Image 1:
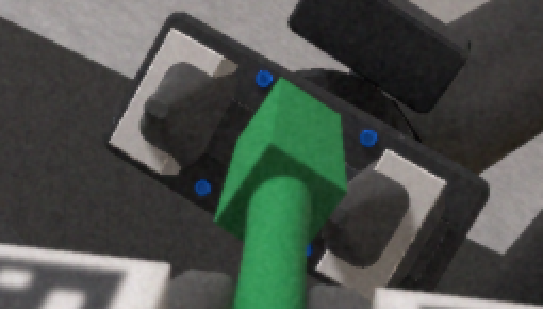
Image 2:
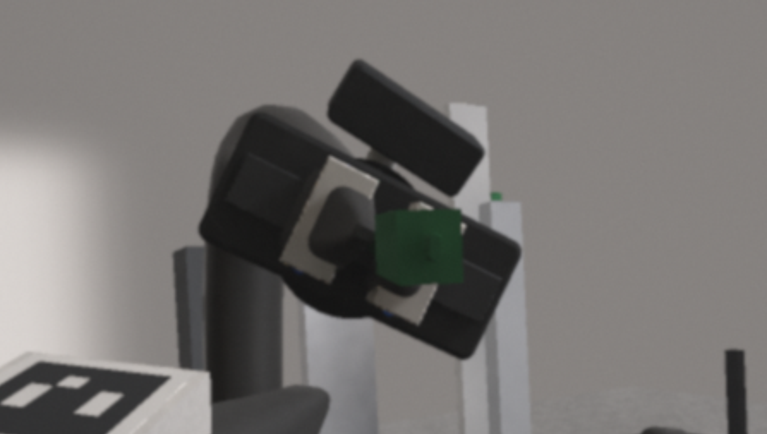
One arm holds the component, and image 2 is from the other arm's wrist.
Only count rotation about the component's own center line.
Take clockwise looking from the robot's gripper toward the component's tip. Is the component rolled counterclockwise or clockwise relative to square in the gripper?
Clockwise
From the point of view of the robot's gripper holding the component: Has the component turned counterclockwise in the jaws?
No
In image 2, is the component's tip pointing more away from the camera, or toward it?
Toward
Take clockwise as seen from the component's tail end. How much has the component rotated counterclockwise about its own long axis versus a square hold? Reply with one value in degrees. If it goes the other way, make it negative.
-28
